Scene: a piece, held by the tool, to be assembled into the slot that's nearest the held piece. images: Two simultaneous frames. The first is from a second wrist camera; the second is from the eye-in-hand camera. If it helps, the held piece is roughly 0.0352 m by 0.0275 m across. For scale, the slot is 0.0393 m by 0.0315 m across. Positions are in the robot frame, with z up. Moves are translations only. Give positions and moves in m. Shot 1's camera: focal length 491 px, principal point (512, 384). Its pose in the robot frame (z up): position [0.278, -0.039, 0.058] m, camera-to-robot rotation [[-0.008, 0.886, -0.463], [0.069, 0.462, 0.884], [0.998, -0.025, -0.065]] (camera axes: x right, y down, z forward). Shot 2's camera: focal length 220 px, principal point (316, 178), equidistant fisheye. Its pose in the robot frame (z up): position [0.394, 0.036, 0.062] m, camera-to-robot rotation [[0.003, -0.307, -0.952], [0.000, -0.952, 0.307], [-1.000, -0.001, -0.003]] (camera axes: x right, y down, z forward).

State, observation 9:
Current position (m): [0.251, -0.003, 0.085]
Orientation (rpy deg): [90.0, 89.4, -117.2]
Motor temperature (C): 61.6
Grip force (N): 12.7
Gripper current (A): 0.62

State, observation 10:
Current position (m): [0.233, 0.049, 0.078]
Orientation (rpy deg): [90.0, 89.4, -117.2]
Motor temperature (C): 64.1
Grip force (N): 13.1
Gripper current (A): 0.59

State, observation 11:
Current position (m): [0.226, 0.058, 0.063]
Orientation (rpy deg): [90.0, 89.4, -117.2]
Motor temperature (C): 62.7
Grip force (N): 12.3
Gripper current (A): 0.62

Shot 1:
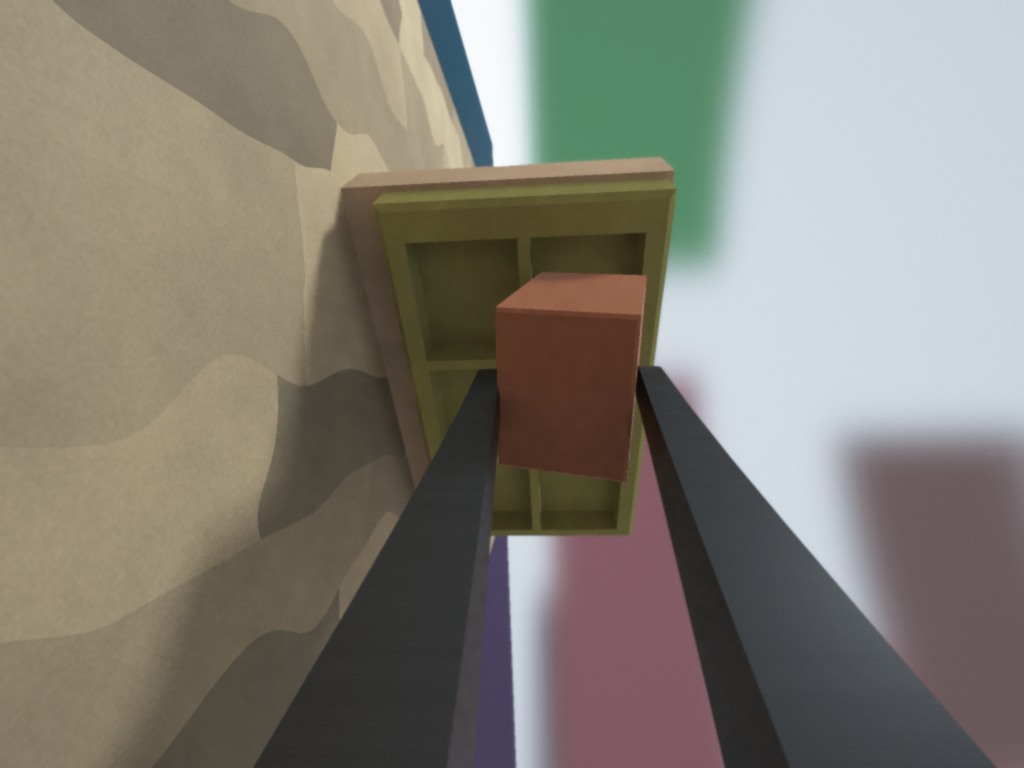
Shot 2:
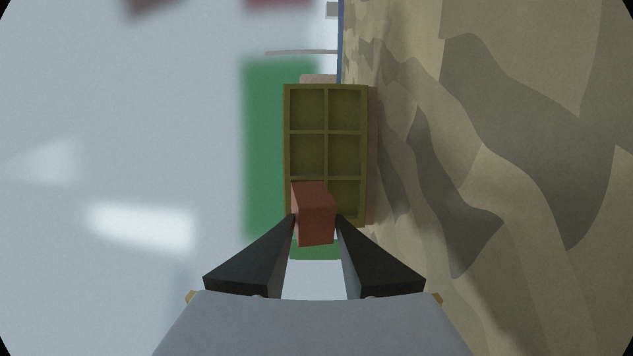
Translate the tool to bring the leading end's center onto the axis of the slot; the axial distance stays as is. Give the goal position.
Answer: [0.224, 0.054, 0.063]

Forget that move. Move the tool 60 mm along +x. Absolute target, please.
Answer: [0.286, 0.058, 0.063]
